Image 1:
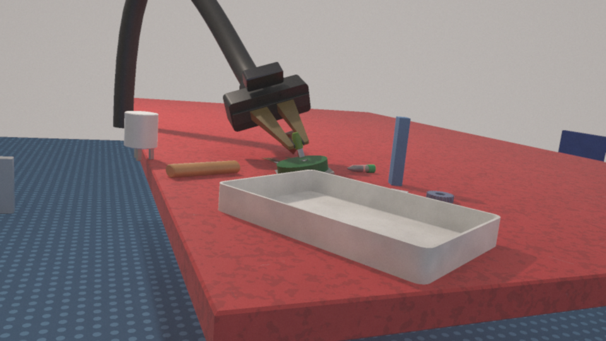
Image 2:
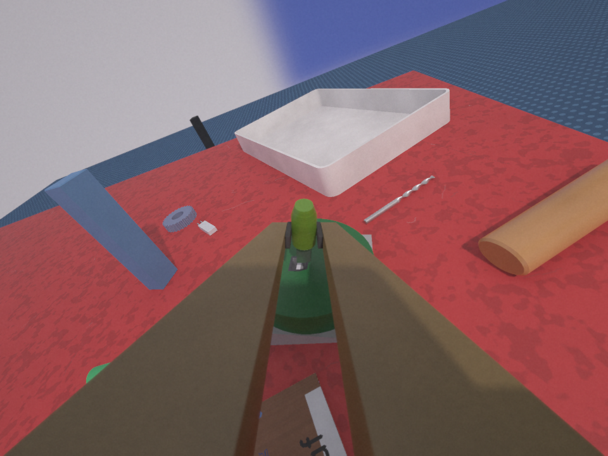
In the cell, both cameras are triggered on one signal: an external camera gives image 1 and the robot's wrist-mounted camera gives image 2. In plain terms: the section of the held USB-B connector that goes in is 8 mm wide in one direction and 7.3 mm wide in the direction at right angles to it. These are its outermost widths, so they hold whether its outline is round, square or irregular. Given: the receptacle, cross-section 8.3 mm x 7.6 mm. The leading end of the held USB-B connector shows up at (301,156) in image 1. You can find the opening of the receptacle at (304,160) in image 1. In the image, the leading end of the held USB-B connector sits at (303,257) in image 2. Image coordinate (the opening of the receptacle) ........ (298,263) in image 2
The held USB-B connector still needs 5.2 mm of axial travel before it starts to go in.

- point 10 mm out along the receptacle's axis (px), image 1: (303,153)
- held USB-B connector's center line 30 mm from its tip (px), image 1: (295,135)
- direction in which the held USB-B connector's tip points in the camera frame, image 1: [0.26, 0.95, 0.18]
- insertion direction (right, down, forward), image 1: [0.13, 0.97, 0.22]
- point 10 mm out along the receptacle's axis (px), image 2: (296,250)
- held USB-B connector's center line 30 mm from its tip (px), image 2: (303,212)
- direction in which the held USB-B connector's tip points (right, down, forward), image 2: [0.00, 0.72, 0.70]
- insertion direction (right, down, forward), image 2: [0.12, 0.76, 0.64]
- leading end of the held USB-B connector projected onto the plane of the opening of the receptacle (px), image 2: (305,263)
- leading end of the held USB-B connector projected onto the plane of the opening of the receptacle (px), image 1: (301,160)
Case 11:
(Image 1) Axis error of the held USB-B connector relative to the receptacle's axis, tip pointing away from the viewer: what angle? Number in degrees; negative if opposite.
-2
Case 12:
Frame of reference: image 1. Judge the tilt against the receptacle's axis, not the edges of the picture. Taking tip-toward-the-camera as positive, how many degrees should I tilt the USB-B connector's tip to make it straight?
-2 degrees
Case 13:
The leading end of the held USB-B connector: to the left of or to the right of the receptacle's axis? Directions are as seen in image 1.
left
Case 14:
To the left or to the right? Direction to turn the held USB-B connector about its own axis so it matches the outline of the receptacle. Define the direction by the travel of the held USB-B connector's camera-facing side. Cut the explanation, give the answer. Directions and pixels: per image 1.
left
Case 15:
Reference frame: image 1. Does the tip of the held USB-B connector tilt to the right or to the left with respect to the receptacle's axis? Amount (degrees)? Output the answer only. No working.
right, 8 degrees
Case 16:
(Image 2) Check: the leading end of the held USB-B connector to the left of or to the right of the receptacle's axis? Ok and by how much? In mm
right, 3.2 mm
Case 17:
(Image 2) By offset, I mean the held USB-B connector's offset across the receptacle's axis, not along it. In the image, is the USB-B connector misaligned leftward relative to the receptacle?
No
